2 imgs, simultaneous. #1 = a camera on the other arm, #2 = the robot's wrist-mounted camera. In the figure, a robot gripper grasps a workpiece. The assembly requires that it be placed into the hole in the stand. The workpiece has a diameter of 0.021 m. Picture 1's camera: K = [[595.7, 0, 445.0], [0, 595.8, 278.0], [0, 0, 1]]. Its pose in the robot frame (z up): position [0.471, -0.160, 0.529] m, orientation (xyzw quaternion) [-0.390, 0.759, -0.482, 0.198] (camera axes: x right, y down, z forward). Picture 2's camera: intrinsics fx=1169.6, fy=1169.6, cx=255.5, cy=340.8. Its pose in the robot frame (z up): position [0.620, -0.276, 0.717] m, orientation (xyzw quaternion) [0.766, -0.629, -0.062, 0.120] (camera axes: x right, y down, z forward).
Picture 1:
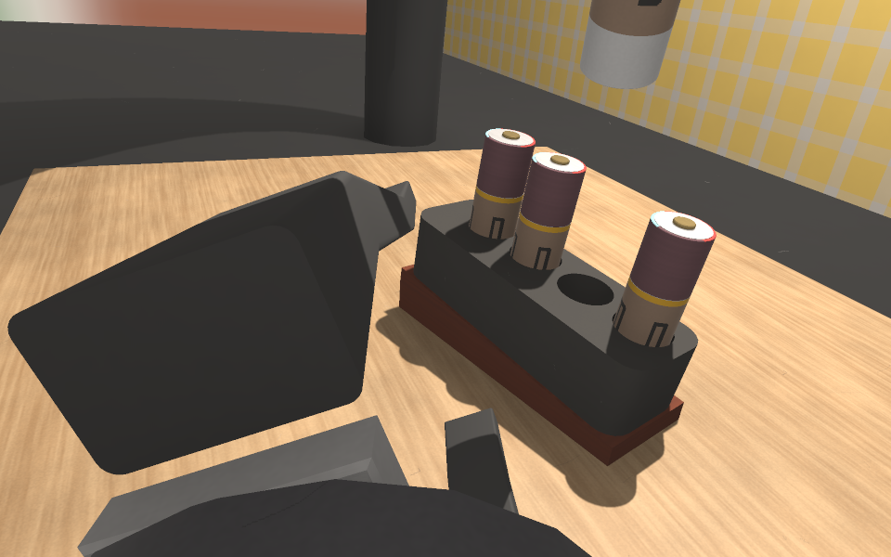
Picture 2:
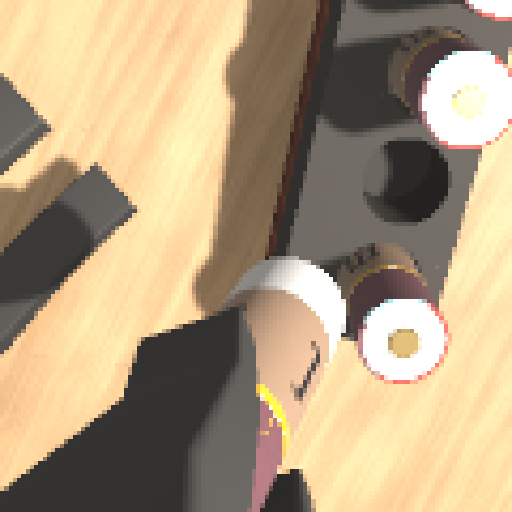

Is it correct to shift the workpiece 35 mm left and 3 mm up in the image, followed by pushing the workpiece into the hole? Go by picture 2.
Not yet. That move goes the wrong way. Swing the workpiece's rear end 17° right and 5° up in the image, pivoting on its leading end. Shift the workpiece 35 mm right and 3 mm up in the image. Then slide it straight in.
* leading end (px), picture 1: (618, 69)
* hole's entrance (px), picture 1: (585, 288)
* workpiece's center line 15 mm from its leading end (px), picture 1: (631, 14)
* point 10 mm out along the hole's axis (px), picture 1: (592, 267)
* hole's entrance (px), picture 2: (405, 181)
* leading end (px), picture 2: (289, 310)
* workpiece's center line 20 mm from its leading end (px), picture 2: (262, 357)
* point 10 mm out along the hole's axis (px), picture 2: (412, 191)
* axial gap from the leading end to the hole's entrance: 87 mm
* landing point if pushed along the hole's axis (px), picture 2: (268, 194)
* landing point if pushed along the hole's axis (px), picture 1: (545, 326)
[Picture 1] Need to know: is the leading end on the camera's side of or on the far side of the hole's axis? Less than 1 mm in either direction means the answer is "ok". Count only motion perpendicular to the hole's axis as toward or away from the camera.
camera's side
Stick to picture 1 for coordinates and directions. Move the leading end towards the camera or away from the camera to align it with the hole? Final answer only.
away
